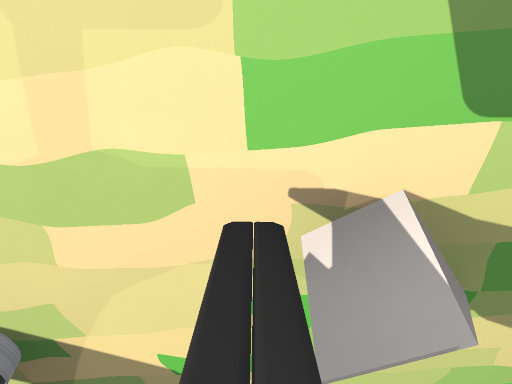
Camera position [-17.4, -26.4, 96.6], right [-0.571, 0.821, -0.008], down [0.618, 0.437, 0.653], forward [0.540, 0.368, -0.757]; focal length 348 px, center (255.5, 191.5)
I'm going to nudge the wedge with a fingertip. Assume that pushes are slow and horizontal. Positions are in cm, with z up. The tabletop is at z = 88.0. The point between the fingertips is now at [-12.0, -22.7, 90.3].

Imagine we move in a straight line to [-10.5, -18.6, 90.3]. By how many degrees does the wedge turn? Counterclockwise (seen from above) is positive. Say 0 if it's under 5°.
17

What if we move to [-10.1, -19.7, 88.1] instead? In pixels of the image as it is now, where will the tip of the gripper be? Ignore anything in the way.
[294, 243]

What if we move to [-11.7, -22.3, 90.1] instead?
[260, 232]
